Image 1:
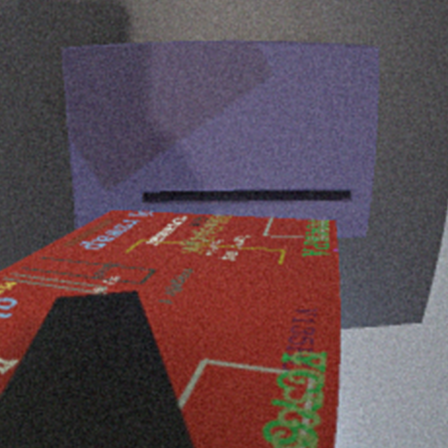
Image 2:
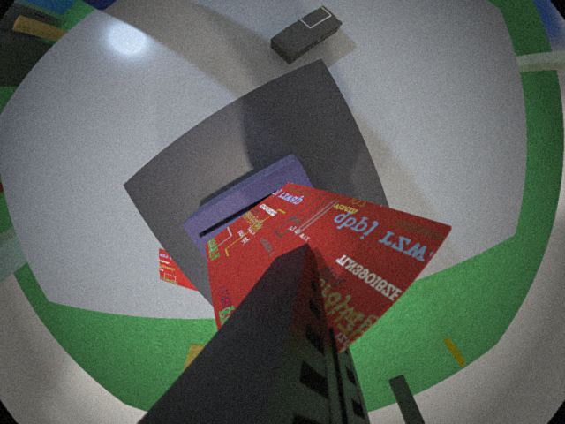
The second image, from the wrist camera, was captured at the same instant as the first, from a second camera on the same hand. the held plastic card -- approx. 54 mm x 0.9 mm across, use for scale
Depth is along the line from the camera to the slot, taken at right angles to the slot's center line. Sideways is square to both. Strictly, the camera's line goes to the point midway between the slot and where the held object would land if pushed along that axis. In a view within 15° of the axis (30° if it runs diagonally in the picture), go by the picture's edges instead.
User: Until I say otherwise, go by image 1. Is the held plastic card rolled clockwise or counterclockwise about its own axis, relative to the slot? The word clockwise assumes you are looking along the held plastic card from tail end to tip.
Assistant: counterclockwise
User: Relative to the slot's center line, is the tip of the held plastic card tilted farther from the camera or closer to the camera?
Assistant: farther
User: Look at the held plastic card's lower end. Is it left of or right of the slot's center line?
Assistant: left
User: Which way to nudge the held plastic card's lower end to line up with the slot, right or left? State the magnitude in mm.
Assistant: right, 9.3 mm
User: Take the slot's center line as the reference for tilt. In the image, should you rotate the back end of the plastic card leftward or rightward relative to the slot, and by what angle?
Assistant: Rightward, 15°
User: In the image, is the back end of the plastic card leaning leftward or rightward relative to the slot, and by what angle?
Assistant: Leftward, 15°
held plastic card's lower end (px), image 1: (218, 216)
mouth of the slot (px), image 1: (251, 196)
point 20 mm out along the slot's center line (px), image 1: (268, 224)
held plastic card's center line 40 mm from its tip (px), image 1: (160, 281)
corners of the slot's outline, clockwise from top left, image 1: (142, 192), (351, 190), (350, 200), (142, 203)
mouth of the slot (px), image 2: (236, 215)
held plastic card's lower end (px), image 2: (247, 212)
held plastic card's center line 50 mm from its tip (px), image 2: (284, 250)
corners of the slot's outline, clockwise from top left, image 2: (198, 234), (277, 189), (280, 194), (200, 238)
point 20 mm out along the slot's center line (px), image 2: (229, 229)
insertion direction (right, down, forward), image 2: [-0.04, -0.32, 0.95]
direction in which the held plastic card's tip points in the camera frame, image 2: [-0.37, -0.21, 0.91]
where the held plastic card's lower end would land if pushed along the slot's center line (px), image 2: (249, 205)
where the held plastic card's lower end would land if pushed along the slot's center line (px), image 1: (213, 200)
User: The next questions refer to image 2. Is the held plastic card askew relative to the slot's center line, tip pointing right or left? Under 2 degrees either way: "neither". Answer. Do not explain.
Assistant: left
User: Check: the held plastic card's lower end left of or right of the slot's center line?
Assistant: right
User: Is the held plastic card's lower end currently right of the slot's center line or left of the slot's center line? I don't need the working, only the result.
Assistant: right
